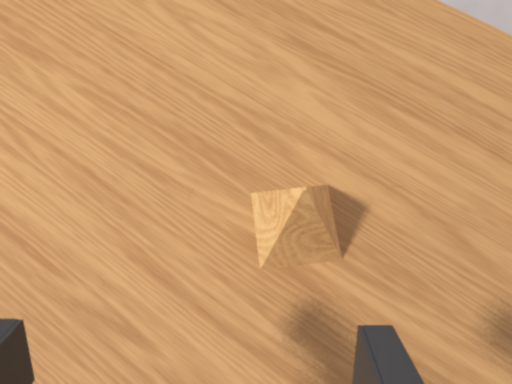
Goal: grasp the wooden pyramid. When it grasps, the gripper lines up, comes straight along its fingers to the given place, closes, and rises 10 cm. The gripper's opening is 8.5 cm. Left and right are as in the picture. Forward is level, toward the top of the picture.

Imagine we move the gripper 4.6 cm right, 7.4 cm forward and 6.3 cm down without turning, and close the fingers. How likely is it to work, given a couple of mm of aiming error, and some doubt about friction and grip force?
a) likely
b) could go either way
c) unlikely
b

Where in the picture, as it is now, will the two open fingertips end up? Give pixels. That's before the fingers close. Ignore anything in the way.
[228, 183] and [412, 186]

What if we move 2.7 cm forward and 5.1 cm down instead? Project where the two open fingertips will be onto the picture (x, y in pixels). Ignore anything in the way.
[108, 280] and [321, 284]

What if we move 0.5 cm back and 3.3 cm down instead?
[77, 369] and [335, 374]

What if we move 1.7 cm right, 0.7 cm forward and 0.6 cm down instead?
[105, 323] and [408, 328]

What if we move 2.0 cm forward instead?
[43, 275] and [348, 280]
